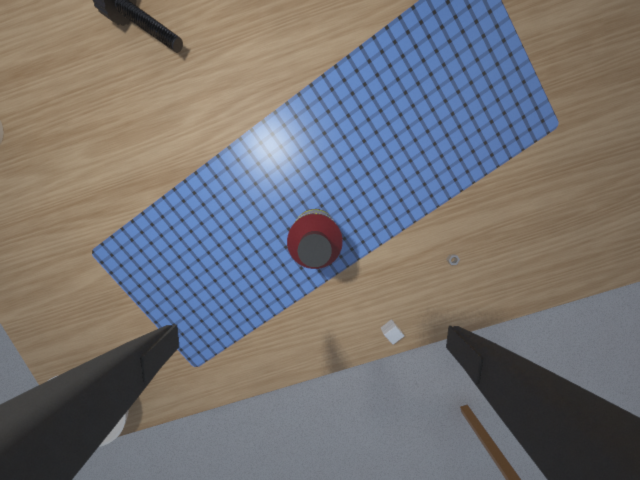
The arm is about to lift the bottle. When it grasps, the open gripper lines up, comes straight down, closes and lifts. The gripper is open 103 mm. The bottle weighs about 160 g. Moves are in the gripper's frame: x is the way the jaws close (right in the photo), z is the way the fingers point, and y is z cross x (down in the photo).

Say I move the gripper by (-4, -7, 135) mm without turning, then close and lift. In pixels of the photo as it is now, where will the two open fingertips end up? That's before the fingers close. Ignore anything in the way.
(254, 244) and (367, 245)

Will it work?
Yes.
